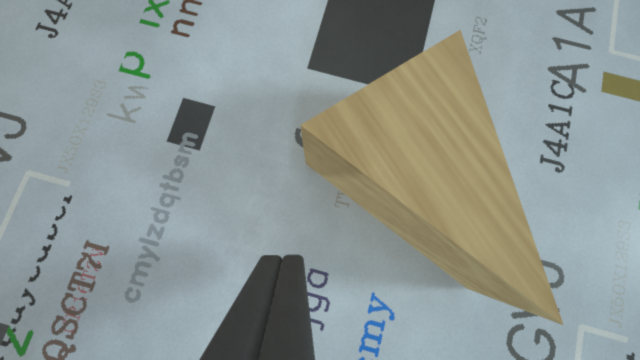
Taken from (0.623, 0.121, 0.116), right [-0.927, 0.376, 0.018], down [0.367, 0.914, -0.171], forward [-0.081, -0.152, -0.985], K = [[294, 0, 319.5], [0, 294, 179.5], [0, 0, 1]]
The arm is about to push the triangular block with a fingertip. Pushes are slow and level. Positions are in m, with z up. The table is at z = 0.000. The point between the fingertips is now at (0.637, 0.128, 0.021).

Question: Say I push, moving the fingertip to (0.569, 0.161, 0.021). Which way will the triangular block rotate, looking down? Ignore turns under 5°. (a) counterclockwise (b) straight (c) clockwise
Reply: a

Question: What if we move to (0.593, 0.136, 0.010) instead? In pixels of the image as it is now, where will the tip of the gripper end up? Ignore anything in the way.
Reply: (408, 239)
